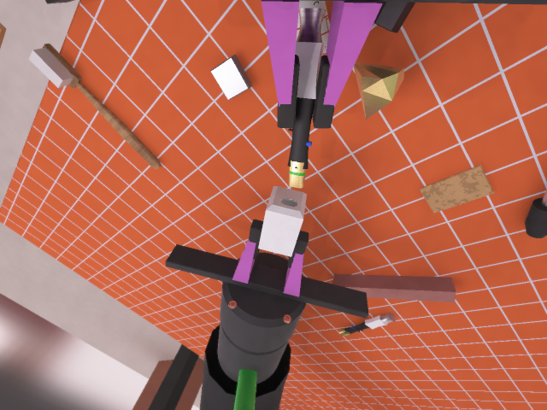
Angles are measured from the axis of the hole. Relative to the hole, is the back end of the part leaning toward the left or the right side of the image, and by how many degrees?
Toward the left side, 8.9 degrees

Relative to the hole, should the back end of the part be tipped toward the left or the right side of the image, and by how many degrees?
Toward the right side, 8.9 degrees

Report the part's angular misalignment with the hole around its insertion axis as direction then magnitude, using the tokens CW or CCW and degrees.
CW 13.3

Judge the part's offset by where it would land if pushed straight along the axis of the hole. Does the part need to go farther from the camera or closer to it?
Farther from the camera, by 2.3 mm.

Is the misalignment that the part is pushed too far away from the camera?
No

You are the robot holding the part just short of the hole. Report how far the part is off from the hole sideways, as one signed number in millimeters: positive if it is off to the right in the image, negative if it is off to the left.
+1.1 mm

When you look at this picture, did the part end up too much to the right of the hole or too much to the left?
right

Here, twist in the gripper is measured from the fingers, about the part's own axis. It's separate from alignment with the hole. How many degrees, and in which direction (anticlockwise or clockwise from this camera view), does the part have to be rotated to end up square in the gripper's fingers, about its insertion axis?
22.6°, anticlockwise

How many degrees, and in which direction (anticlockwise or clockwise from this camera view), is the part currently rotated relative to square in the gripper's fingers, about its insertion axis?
22.6°, clockwise

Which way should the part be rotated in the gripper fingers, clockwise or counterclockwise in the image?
Counterclockwise

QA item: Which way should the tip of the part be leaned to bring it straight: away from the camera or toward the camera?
The tip should be leaned 7.8° away from the camera.
